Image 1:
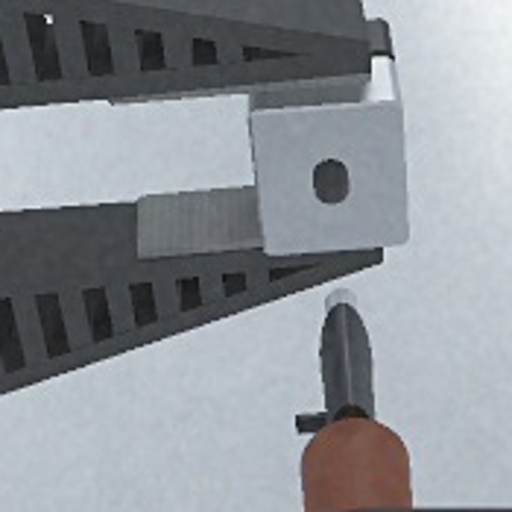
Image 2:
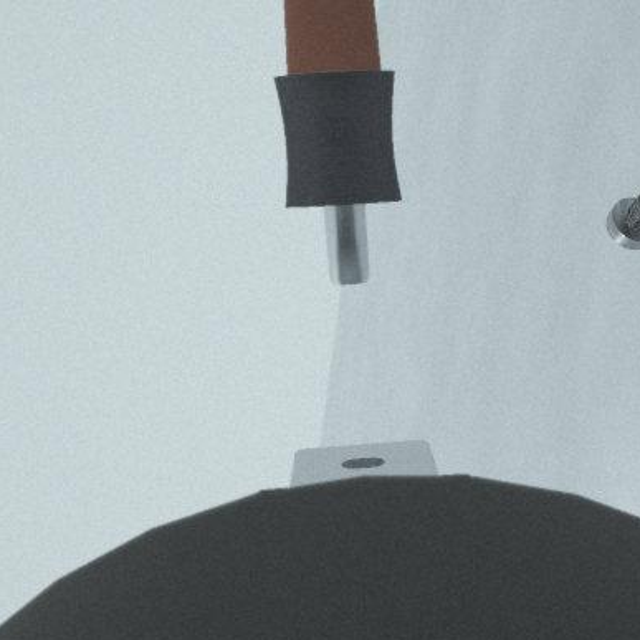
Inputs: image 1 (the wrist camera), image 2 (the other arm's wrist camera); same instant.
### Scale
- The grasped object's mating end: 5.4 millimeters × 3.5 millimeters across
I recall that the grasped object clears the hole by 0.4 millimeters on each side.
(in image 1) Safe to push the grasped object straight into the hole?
Yes. It's lined up and straight, so push it straight in.
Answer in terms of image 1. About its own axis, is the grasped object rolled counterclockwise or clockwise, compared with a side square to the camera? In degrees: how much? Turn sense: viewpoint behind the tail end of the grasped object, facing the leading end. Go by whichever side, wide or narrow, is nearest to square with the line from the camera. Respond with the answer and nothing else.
0.0°
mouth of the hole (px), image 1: (331,182)
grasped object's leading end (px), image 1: (341,305)
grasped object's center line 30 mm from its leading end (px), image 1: (357,495)
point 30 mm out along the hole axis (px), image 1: (343,331)
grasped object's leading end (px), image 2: (349,283)
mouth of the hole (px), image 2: (363,463)
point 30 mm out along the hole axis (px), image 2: (347,247)
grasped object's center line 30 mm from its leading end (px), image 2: (332,40)
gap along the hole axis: 25.3 mm
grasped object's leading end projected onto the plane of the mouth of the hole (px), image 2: (363,463)
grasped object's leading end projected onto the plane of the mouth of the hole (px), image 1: (331,182)
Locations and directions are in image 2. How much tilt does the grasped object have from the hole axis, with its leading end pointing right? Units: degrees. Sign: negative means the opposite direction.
0.0
